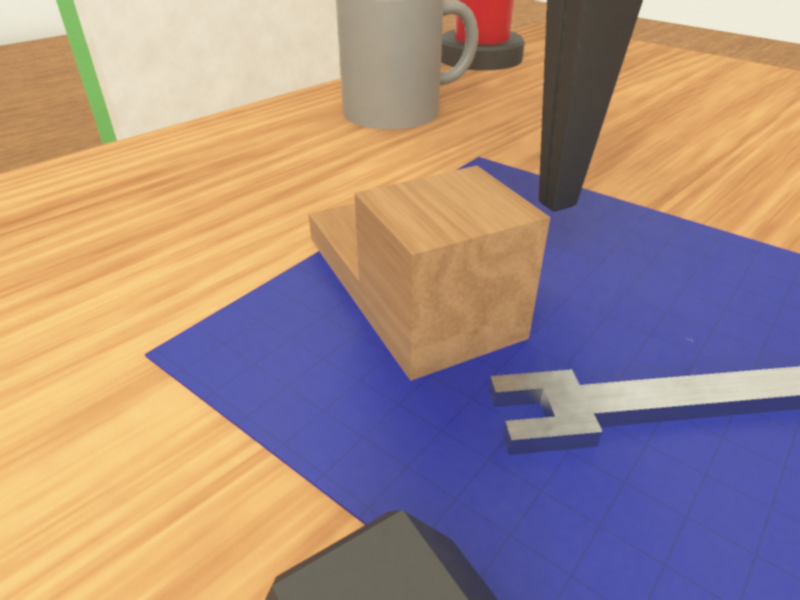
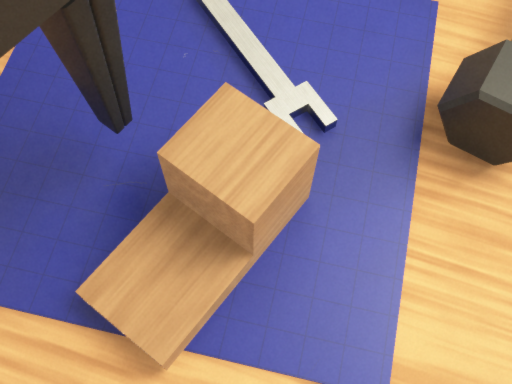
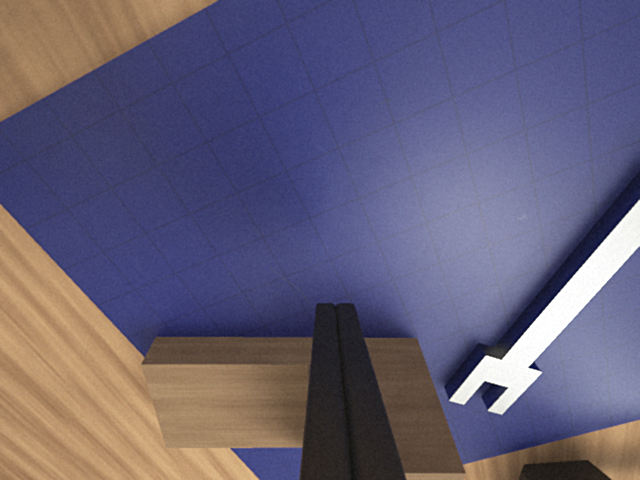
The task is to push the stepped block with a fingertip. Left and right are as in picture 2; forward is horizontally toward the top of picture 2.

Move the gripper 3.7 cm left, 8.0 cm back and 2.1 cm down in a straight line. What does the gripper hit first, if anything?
Nothing
